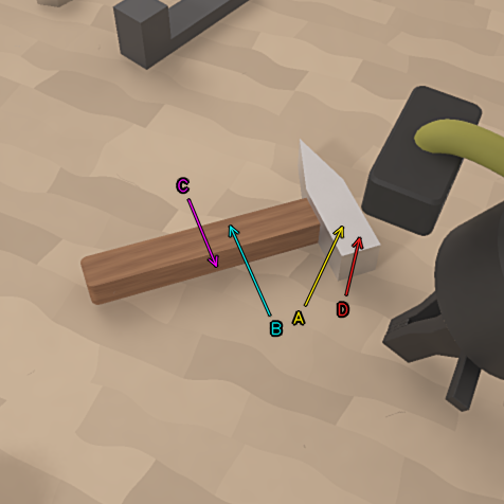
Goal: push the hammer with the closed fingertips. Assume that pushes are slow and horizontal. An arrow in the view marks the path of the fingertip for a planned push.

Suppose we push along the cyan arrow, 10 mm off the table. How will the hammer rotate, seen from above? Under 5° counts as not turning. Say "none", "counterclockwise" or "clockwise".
clockwise
